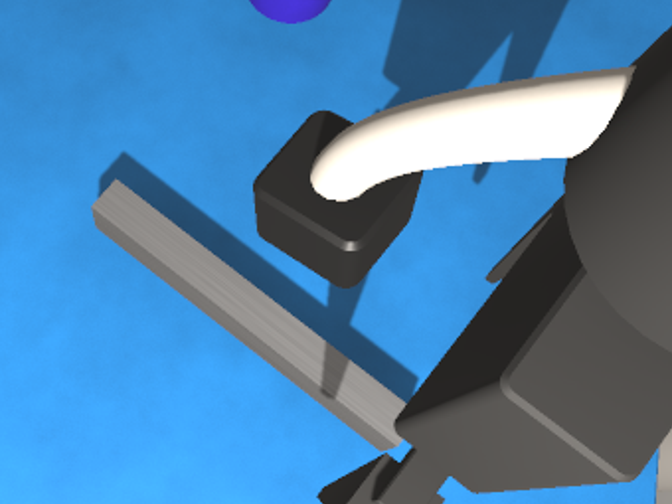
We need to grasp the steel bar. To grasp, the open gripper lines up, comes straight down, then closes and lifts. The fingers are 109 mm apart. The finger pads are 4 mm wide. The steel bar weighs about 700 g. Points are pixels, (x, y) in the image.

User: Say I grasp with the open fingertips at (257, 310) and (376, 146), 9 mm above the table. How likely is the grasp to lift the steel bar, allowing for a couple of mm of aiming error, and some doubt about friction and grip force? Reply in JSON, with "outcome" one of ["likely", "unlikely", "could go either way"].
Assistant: {"outcome": "unlikely"}
